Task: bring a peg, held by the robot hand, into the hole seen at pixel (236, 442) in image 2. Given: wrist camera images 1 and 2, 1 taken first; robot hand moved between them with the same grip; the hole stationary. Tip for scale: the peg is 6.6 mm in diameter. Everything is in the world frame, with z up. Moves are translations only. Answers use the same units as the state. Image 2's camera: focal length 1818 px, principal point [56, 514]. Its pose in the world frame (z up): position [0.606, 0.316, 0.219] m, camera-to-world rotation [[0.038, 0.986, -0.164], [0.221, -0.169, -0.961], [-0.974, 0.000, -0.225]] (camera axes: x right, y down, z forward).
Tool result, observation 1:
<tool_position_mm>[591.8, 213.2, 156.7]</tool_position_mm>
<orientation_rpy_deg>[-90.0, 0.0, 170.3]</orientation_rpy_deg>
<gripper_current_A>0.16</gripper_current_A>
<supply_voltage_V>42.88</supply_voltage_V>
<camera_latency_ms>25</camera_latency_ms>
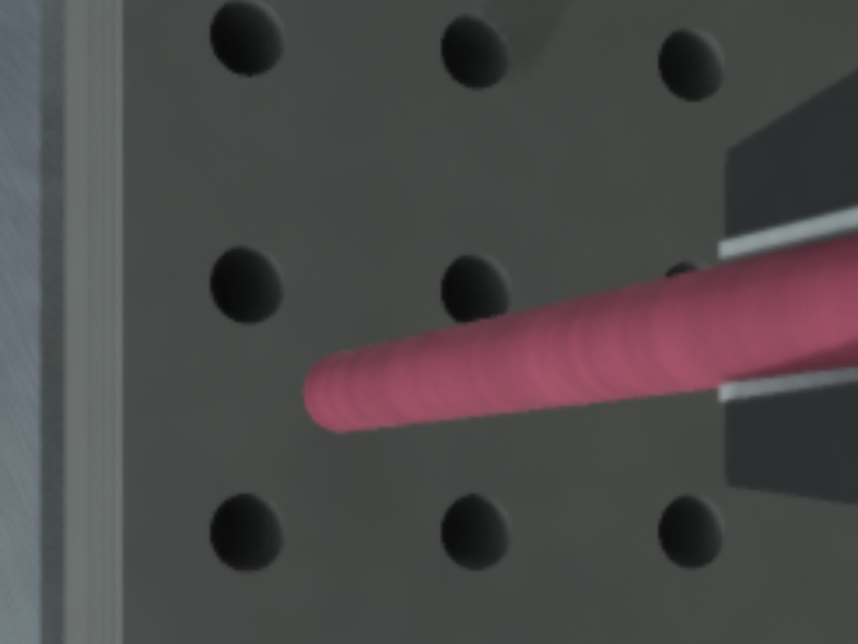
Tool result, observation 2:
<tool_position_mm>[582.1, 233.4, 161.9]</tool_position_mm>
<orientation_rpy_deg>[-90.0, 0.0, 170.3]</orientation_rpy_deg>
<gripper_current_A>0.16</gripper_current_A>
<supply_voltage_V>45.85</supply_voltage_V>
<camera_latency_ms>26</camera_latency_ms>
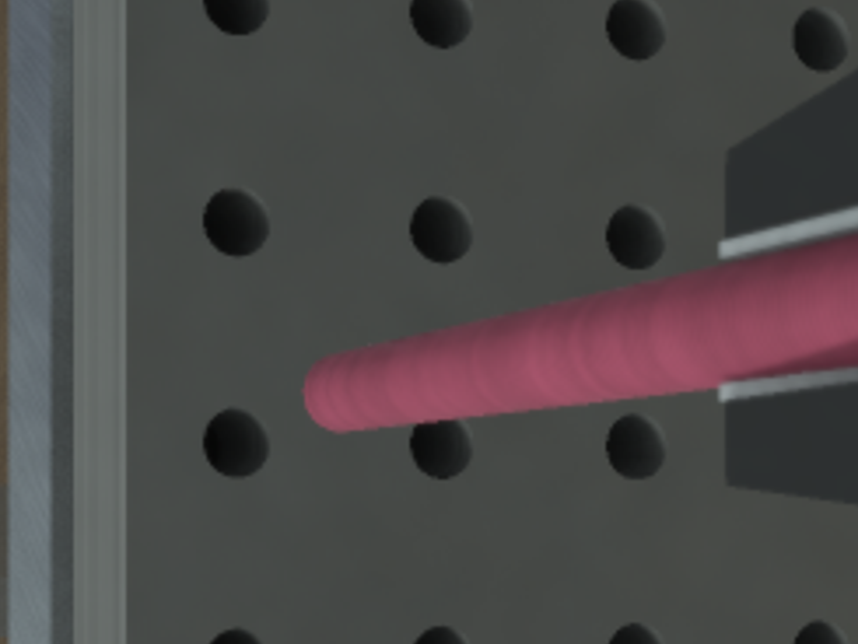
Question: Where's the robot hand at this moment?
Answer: [582.1, 233.4, 161.9]
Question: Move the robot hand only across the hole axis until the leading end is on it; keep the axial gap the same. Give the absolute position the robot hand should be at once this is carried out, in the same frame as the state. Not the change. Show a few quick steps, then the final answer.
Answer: Now at [582.1, 233.4, 161.9]
Move by [3.1, -0.5, 0.2]
x: 582.1 + 3.1 = 585.2
y: 233.4 - 0.5 = 232.9
z: 161.9 + 0.2 = 162.1
So: [585.2, 232.9, 162.1]
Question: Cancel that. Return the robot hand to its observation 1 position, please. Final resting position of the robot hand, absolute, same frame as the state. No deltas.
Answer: [591.8, 213.2, 156.7]
